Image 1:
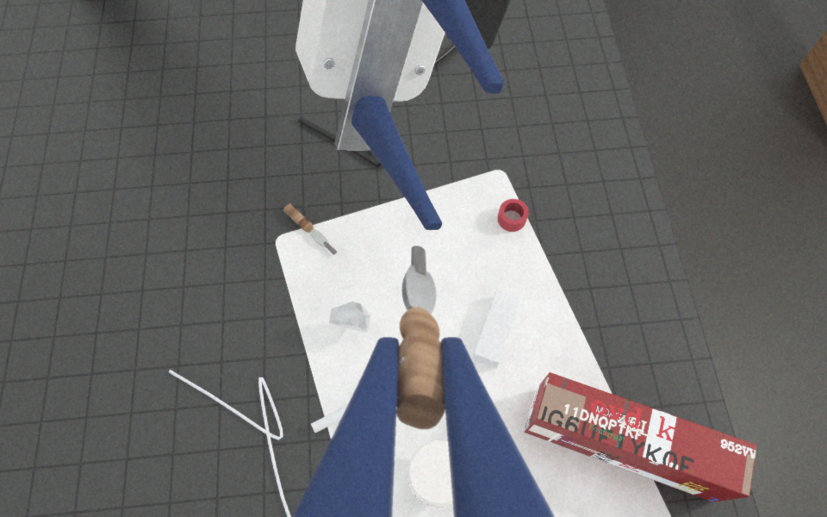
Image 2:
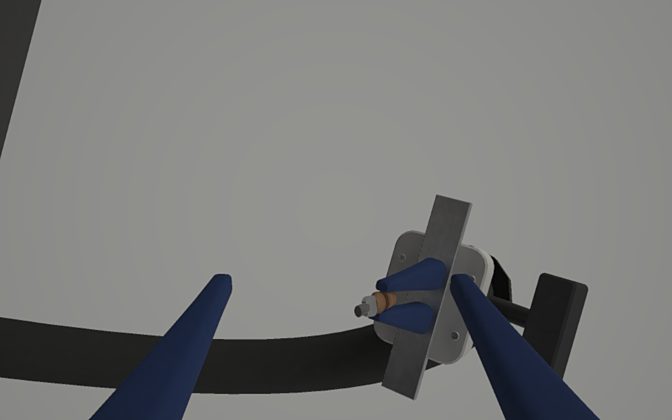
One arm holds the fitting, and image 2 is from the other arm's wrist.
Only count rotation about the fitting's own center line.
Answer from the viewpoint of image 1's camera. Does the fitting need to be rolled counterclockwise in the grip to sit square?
Yes
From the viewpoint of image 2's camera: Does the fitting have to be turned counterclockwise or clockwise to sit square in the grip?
Clockwise
